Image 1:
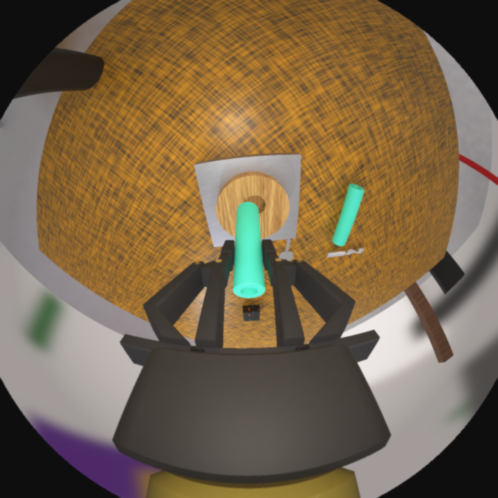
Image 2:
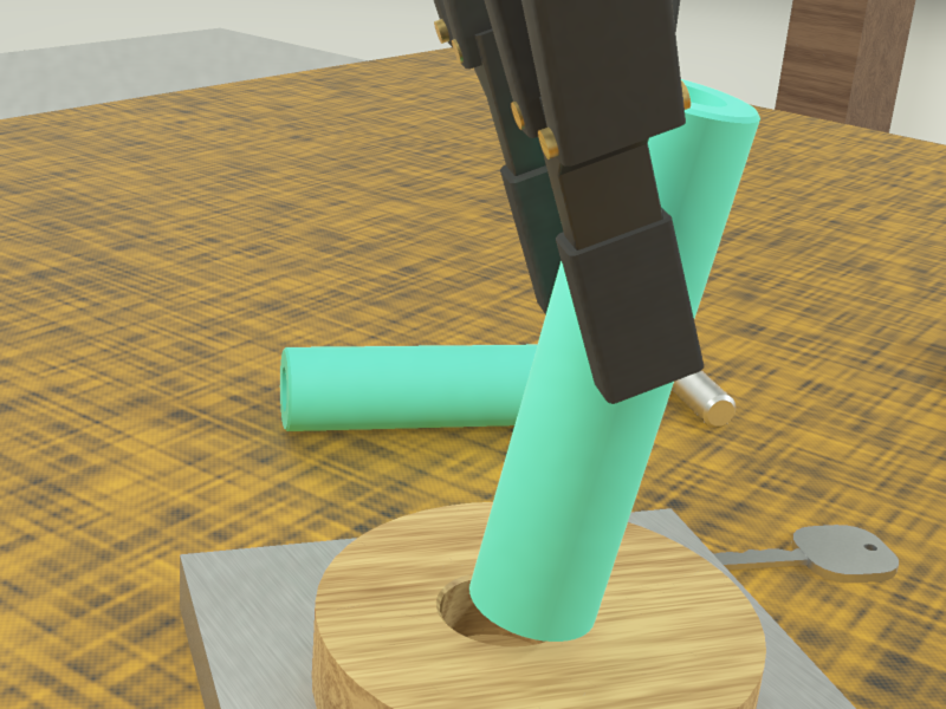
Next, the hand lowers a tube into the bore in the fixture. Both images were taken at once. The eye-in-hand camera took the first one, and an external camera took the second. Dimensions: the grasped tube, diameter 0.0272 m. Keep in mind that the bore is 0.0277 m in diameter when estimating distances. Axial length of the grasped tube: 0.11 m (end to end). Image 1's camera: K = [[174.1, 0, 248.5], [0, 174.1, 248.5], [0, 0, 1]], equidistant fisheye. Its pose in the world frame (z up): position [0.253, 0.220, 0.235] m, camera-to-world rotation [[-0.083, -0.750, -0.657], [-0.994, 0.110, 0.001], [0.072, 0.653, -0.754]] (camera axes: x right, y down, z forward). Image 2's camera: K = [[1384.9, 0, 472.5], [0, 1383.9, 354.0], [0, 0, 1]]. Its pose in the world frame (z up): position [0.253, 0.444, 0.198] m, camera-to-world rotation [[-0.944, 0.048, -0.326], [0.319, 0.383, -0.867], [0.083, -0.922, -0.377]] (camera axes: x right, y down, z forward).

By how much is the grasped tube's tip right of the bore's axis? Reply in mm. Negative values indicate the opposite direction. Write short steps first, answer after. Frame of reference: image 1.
Tip at [247, 210], bore at [254, 205]
Gap along the axis ≈ 7.5 mm
Pushed straight in, it lands at [247, 208]
Its miss has a component of 7.9 px left
Scale that way ≈ 0.78 px/mm
Offset = 7.9 / 0.78 = 10.1 mm
Answer: -10.1
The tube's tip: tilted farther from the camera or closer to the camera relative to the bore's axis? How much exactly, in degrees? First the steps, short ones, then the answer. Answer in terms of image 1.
If it were straight, the tube would be seen about 29° from end-on
It's seen about 37° from end-on
Its tail end leans 37 - 29 = 8° farther from the camera, so its tip points closer to the camera
Answer: closer, 8°
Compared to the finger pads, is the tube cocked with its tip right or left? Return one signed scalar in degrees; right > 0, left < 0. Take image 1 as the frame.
0
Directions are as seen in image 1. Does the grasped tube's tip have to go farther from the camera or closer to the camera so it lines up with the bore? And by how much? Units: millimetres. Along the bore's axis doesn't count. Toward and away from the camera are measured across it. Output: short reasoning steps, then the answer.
Image 1: tip at [247, 210], bore at [254, 205]
Image 2: tip at [532, 601], bore at [503, 607]
Let g be the gap along the axis, d the offset away from image 1's camera, and s the offset to the right in image 1
s ≈ -10.1 mm
In image 1 it looks 4.2 mm out along the axis: 0.46 g + 0.89 d + 0.04 s = 4.2
In image 2 it looks 1.9 mm out along the axis: 0.84 g + 0.25 d + 0.47 s = 1.9
Solving: g = 7.5 mm, d = 1.3 mm
Answer: closer, 1.3 mm
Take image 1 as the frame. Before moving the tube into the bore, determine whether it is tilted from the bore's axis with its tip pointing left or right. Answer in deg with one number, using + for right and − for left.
+5
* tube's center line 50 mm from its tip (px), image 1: [248, 239]
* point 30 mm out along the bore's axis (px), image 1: [257, 217]
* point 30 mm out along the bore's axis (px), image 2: [516, 485]
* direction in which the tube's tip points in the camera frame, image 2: [-0.23, 0.89, 0.39]
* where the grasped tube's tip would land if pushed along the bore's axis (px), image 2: [529, 632]
